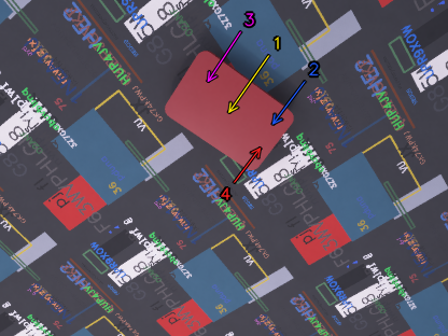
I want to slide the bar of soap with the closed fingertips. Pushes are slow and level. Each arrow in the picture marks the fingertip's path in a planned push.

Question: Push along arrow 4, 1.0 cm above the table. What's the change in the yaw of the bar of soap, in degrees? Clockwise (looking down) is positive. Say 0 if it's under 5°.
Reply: -18
